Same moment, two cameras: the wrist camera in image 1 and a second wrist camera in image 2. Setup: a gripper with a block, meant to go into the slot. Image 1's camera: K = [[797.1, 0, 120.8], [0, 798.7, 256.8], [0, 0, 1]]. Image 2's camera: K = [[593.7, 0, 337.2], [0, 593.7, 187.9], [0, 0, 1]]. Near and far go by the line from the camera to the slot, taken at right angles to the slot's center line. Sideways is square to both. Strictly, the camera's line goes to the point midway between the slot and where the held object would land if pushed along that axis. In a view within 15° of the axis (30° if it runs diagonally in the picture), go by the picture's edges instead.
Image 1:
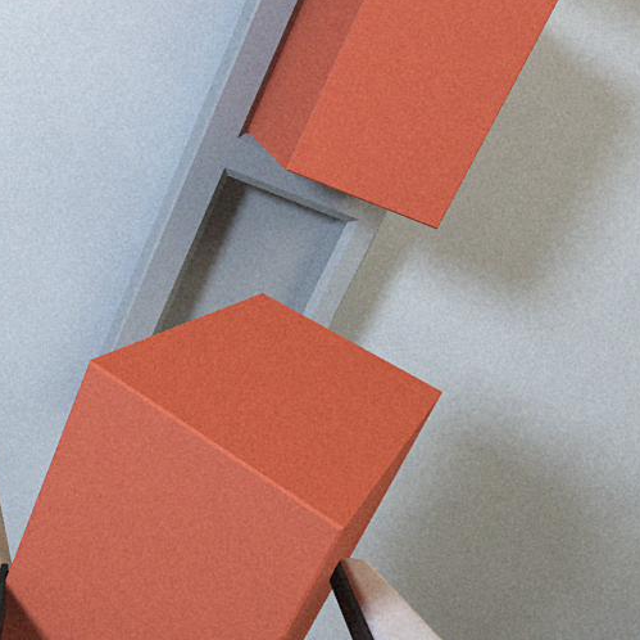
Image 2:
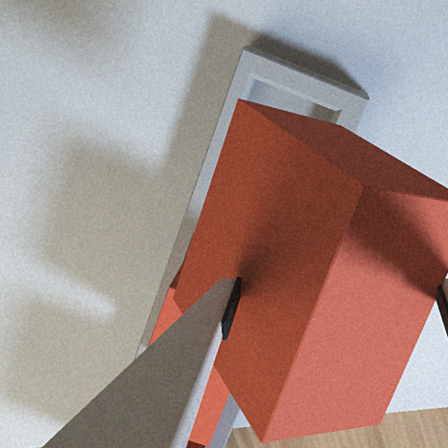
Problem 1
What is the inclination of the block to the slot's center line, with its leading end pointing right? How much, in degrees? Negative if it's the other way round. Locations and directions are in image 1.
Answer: 25

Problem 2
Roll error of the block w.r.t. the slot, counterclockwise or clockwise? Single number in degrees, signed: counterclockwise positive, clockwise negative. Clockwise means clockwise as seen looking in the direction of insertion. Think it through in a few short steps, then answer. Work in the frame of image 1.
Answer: Across its leading end, its midline runs from (202, 426) to (364, 532)
Matched to the slot, that would run from (203, 425) to (363, 533)
So it's rolled about 1° counterclockwise
Answer: 1

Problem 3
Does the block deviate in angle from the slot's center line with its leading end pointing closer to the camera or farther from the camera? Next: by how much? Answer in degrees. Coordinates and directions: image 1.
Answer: 22° farther

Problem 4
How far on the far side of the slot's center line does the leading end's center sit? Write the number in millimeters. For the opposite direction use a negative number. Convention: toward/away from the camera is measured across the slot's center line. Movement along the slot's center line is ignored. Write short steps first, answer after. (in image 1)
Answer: Image 1: leading end at (279, 476), slot at (243, 301)
Image 2: leading end at (257, 209), slot at (268, 163)
Let g be the gap along the axis, d the offset away from image 1's camera, and s the offset to the right in image 1
s ≈ -6.1 mm
In image 1 it looks 32.0 mm out along the axis: 0.39 g + 0.92 d + 0.03 s = 32.0
In image 2 it looks 13.2 mm out along the axis: 0.27 g - 0.69 d + 0.67 s = 13.2
Solving: g = 73.6 mm, d = 3.8 mm
Answer: 3.8

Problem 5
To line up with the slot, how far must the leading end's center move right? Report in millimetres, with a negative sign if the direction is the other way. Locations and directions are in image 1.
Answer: 6.1

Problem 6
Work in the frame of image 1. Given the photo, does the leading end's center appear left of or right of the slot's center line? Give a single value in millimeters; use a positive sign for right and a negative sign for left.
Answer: -6.1

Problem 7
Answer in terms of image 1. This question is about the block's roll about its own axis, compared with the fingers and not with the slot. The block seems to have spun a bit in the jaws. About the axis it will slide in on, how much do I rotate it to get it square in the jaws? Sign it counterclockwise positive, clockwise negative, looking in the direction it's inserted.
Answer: 24°

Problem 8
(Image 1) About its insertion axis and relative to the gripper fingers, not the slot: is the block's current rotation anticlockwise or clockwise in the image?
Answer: clockwise
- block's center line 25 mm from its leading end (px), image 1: (222, 531)
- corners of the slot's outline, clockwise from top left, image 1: (228, 177), (349, 224), (256, 413), (142, 373)
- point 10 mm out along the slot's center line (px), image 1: (249, 315)
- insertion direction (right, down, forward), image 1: [-0.01, -0.31, 0.95]
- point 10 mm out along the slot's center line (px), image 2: (266, 169)
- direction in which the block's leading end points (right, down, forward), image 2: [-0.53, -0.40, 0.75]
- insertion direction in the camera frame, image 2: [-0.01, -0.29, 0.96]
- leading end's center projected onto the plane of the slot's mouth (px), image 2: (279, 150)
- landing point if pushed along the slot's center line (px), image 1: (226, 320)
